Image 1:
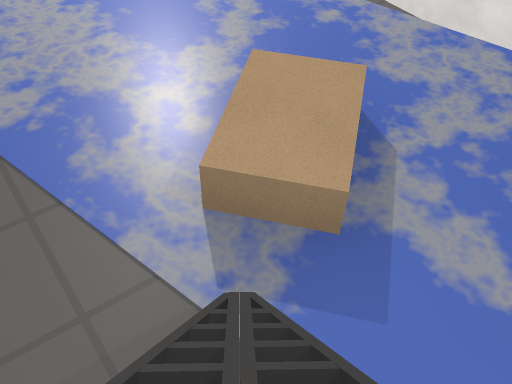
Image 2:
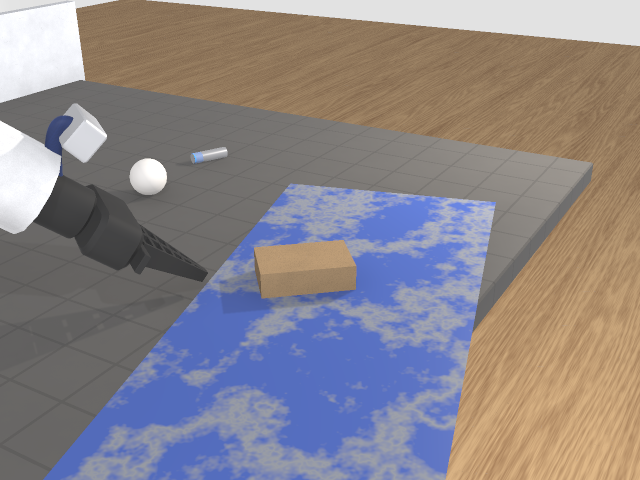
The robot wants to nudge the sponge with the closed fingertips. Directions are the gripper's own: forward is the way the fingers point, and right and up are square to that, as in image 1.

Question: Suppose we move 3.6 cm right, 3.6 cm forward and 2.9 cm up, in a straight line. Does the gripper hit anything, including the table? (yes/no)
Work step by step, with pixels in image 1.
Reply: Path of the gripper's tip: (239, 307) to (328, 202)
Height above the table: 1.5 cm to 1.5 cm
After 5.1 cm, a finger hits the sponge at (332, 200).
Answer: yes

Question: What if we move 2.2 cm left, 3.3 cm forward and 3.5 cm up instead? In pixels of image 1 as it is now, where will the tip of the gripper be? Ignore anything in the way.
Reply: (181, 189)
